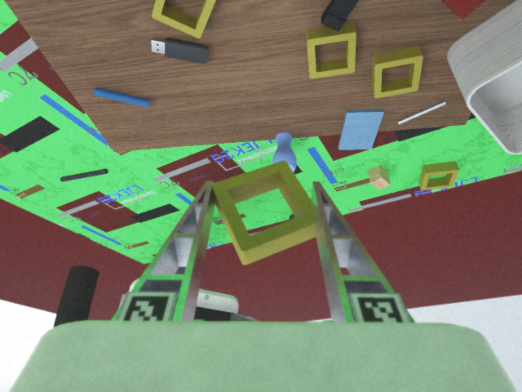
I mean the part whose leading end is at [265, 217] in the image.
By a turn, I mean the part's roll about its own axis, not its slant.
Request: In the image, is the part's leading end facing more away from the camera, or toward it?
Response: Away
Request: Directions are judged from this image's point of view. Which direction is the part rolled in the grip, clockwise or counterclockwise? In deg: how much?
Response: 24.3° counterclockwise
